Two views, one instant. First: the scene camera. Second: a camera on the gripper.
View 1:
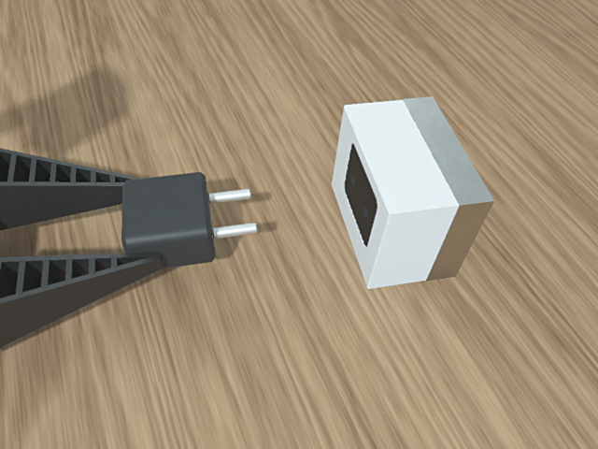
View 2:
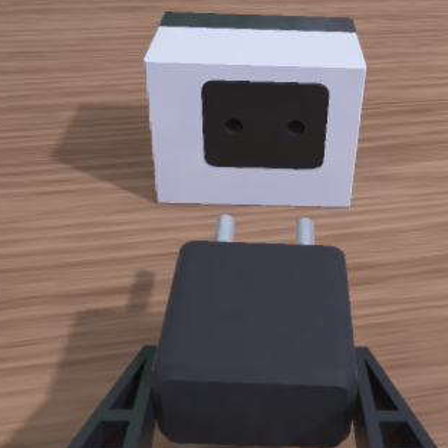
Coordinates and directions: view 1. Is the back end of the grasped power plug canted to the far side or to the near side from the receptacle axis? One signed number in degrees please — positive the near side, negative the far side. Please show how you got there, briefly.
If it were straight, the grasped power plug would be seen about 84° from end-on
It's seen about 86° from end-on
Its back end leans 86 - 84 = 2° to the far side, so its tip points to the near side
Final answer: -2

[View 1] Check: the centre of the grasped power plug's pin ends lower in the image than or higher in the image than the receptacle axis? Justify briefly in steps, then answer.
Tip at [253, 210], receptacle at [359, 195]
Gap along the axis ≈ 46.2 mm
Pushed straight in, it lands at [359, 197]
Its miss has a component of 2.5 px toward the bottom of the picture
Scale that way ≈ 2.32 px/mm
Offset = 2.5 / 2.32 = 1.1 mm
Final answer: lower

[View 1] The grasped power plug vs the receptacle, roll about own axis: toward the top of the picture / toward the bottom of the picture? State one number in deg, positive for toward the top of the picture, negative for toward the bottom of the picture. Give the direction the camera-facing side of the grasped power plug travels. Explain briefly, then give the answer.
Across its tip, its midline runs from [249, 190] to [257, 231]
Matched to the receptacle, that would run from [249, 190] to [257, 231]
So it's rolled about 0°
Final answer: 0
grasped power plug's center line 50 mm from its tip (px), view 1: [131, 225]
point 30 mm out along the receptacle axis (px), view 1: [291, 203]
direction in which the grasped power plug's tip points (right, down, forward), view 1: [0.98, -0.13, 0.13]
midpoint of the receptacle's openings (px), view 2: [264, 127]
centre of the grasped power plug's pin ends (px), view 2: [265, 221]
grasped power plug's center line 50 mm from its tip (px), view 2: [254, 408]
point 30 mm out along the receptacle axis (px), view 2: [262, 182]
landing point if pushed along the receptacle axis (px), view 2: [267, 129]

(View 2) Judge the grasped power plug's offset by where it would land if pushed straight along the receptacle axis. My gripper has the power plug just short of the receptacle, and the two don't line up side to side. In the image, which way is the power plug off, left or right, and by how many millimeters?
Right, 0.9 mm

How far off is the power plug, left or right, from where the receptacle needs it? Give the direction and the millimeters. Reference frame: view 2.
0.9 mm right
